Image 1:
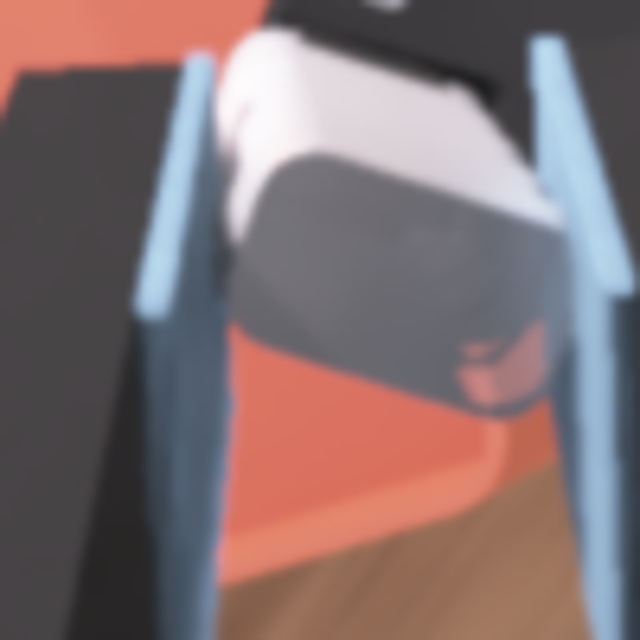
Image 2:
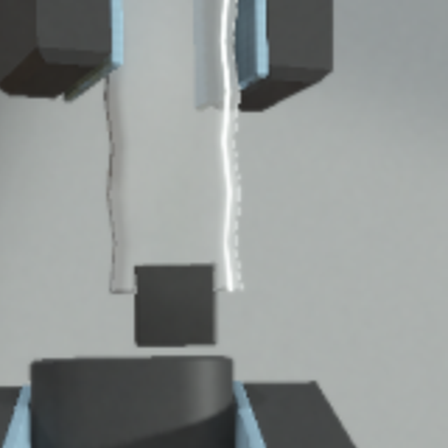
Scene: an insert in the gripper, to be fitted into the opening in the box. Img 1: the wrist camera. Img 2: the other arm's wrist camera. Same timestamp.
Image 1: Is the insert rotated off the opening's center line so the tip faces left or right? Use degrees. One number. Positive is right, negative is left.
-3
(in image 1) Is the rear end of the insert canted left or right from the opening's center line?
right
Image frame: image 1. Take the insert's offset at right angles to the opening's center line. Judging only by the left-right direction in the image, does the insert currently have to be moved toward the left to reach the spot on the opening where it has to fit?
No
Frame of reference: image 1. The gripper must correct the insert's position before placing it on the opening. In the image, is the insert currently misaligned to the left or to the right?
To the left
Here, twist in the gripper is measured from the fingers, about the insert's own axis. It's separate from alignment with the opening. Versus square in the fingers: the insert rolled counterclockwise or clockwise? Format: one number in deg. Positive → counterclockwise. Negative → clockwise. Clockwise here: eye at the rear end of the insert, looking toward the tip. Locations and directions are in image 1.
-21
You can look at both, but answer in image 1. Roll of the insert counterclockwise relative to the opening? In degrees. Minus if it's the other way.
-2
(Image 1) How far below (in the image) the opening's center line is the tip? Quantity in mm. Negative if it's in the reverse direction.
-1.5
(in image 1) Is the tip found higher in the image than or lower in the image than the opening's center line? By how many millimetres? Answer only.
higher, 1.5 mm
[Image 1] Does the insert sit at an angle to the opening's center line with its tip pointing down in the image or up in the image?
down
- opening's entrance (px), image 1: (397, 139)
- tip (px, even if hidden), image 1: (341, 124)
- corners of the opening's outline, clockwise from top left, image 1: (341, 37), (502, 84), (452, 240), (292, 194)
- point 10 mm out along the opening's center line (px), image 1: (400, 184)
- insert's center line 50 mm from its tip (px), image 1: (397, 264)
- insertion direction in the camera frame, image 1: [-0.02, -0.23, 0.97]
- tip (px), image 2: (176, 343)
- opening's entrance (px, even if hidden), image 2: (145, 363)
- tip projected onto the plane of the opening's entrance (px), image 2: (176, 362)
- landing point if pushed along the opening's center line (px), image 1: (341, 115)
